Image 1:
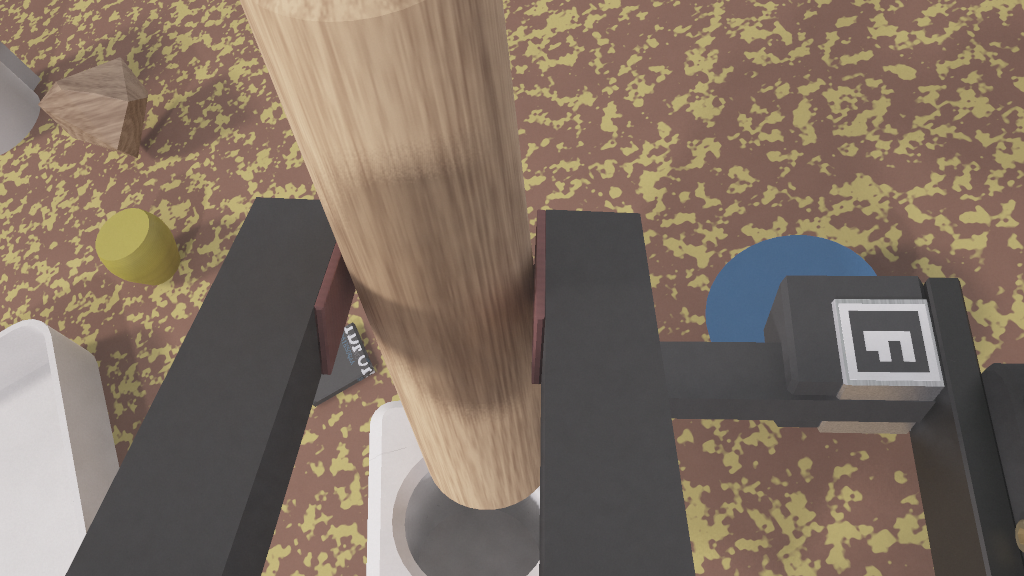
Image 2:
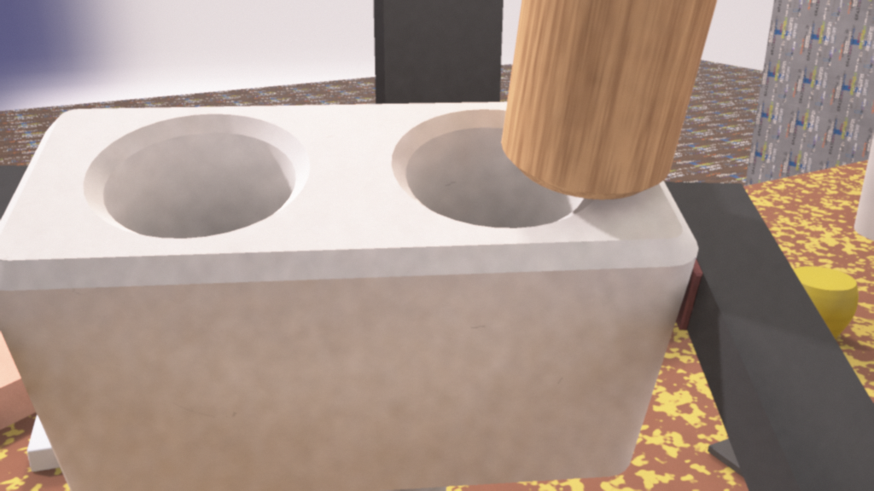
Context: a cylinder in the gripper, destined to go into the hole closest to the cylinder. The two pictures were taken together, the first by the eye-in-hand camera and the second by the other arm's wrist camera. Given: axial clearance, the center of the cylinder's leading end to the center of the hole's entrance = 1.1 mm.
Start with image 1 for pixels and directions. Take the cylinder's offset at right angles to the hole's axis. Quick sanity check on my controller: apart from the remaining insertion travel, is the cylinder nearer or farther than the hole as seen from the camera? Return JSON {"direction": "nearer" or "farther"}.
{"direction": "farther"}
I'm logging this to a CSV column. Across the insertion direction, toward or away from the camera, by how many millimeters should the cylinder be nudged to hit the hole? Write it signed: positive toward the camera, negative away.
10.5
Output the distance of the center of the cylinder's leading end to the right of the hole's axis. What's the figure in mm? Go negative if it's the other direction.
2.6
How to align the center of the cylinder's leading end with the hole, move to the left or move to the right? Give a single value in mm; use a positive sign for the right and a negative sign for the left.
-2.6
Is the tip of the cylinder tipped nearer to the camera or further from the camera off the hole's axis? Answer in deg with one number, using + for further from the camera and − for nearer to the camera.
-3
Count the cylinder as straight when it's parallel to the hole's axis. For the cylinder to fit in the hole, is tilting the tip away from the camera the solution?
Yes
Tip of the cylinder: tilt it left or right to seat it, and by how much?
Left by 6°
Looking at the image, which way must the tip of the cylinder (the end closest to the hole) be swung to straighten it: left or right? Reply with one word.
left
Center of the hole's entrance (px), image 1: [477, 517]
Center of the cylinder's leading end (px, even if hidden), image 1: [491, 452]
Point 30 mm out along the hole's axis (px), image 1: [473, 448]
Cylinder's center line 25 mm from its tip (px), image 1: [473, 381]
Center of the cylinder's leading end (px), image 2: [582, 165]
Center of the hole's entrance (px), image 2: [497, 162]
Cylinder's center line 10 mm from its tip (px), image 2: [597, 92]
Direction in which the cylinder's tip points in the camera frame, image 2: [-0.08, 0.83, 0.56]
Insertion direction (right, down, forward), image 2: [-0.04, 0.76, 0.64]
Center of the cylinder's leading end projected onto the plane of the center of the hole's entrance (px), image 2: [581, 172]
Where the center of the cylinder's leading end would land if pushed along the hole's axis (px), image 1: [491, 455]
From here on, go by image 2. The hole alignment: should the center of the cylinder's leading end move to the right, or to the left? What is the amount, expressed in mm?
10.9 mm left
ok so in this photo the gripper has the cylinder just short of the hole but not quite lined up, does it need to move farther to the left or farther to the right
farther to the left
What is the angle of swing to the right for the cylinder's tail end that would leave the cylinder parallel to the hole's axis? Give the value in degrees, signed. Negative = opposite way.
-2
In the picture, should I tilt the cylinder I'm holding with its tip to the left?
No
